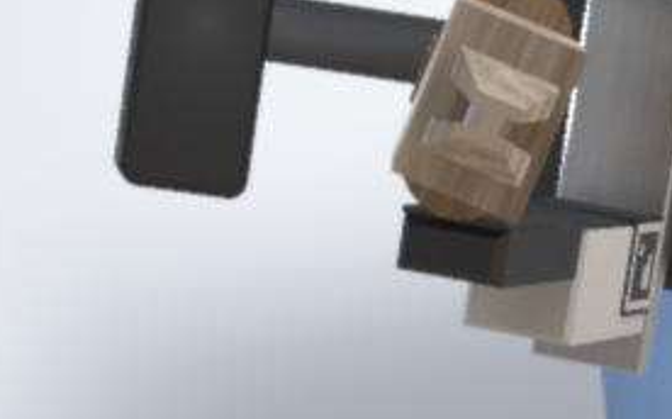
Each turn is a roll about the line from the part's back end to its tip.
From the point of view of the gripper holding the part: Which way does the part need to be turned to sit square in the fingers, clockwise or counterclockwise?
Clockwise

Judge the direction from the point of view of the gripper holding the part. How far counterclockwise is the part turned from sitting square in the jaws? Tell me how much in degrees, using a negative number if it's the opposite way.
14

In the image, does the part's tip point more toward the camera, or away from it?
Toward

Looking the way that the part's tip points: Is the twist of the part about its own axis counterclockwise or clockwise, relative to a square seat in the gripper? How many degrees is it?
14° counterclockwise

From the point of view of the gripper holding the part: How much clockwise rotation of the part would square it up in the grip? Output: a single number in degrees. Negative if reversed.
14
